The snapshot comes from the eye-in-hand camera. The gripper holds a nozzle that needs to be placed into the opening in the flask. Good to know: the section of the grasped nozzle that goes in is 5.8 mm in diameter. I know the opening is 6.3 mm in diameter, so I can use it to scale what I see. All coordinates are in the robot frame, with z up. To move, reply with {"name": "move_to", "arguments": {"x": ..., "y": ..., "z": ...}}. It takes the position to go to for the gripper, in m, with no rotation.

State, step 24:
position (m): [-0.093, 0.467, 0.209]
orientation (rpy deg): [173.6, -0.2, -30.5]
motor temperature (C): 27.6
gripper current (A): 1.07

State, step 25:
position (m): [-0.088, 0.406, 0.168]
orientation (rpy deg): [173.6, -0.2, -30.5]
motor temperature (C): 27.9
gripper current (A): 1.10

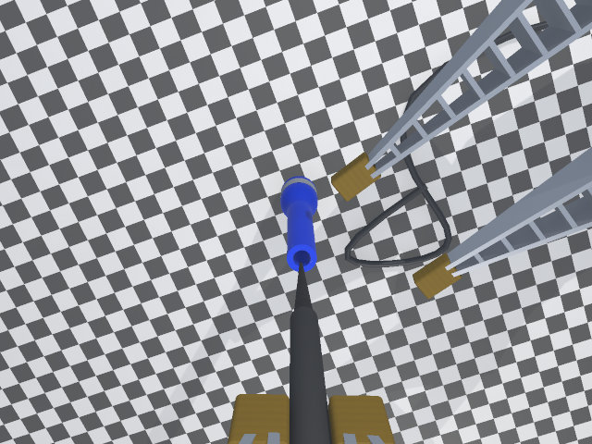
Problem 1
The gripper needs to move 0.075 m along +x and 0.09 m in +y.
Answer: {"name": "move_to", "arguments": {"x": -0.013, "y": 0.496, "z": 0.168}}
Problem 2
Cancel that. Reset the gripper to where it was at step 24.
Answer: {"name": "move_to", "arguments": {"x": -0.093, "y": 0.467, "z": 0.209}}
